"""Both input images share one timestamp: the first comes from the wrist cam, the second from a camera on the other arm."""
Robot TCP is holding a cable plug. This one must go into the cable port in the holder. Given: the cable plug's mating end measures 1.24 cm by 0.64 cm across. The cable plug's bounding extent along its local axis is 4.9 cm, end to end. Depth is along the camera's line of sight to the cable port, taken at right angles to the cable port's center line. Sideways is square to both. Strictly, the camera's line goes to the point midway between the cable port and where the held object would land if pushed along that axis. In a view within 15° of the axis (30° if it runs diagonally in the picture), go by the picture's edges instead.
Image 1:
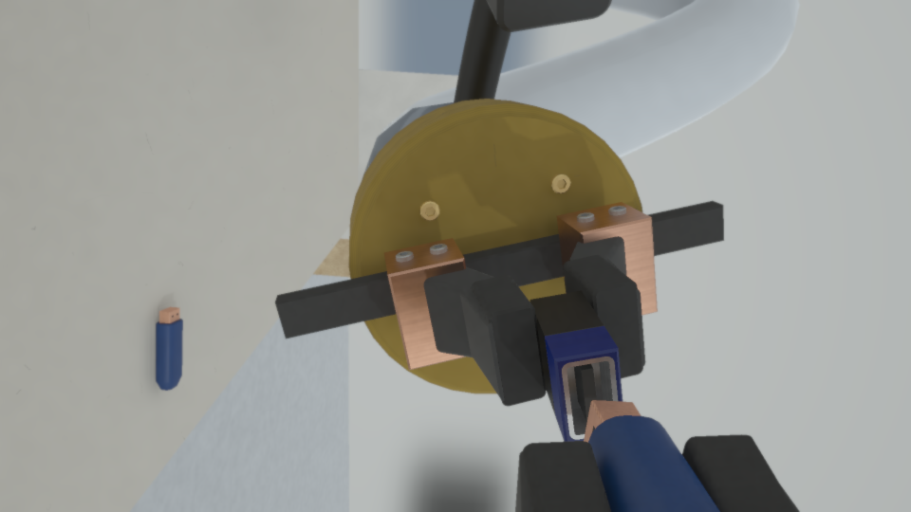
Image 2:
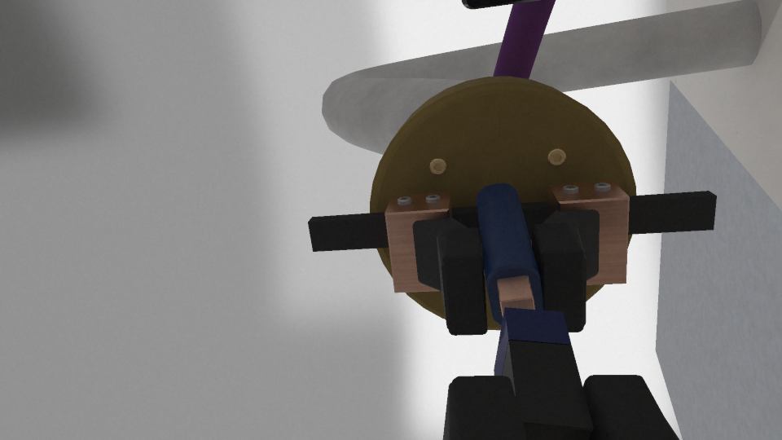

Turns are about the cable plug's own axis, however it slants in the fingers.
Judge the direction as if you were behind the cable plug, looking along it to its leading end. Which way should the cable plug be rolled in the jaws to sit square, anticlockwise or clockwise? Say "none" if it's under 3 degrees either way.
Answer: Anticlockwise

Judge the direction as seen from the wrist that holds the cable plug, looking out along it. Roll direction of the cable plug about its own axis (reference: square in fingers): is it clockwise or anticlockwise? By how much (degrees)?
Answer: Clockwise, 6.3 degrees
